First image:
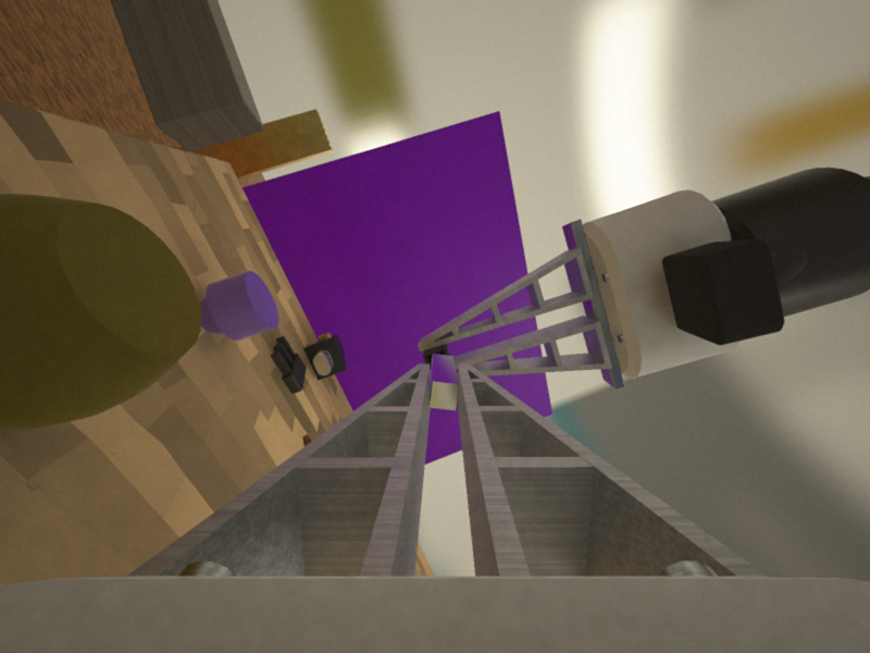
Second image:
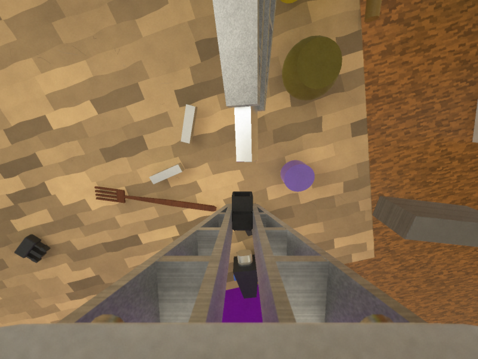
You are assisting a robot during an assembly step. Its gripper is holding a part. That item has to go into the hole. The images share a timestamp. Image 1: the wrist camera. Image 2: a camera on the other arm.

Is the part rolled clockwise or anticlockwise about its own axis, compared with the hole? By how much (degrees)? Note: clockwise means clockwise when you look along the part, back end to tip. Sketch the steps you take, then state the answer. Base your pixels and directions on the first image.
Across its tip, its midline runs from [431, 363] to [451, 365]
Matched to the hole, that would run from [431, 367] to [451, 361]
So it's rolled about 26° clockwise
Final answer: Clockwise, 26°

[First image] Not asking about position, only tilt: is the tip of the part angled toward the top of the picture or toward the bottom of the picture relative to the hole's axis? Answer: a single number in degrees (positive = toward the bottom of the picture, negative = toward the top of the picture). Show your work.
Tip at [441, 364]
30 mm back along its center line: [443, 385]
If it were straight, that would be at [441, 383]
The difference has a component of 1.6 px toward the bottom of the picture
At about 2.35 px/mm, that's 1.6 / 2.35 = 0.7 mm
Its back end leans asin(0.7 / 30) = 1° that way, so its tip points toward the top of the picture
Final answer: -1

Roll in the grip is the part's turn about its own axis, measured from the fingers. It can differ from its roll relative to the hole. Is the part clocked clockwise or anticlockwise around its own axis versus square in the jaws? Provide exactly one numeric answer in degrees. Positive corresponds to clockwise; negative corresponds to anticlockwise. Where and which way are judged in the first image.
8

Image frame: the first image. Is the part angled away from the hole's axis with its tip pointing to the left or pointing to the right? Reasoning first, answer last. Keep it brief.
Tip at [441, 364]
30 mm back along its center line: [443, 385]
If it were straight, that would be at [441, 383]
The difference has a component of 2.2 px to the right
At about 2.44 px/mm, that's 2.2 / 2.44 = 0.9 mm
Its back end leans asin(0.9 / 30) = 2° that way, so its tip points to the left
Final answer: Left

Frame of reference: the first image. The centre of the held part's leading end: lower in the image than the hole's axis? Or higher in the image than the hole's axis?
Higher
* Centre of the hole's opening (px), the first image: [437, 361]
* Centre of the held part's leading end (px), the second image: [247, 161]
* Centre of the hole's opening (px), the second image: [242, 194]
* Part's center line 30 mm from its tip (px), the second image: [246, 110]
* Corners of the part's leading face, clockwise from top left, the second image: [236, 161], [243, 160], [258, 160], [251, 162]
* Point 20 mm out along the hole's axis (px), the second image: [242, 164]
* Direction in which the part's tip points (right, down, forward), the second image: [0.03, 0.98, 0.21]
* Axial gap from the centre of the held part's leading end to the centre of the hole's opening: 22.3 mm
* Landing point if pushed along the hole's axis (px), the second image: [247, 195]
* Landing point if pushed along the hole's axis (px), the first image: [441, 354]
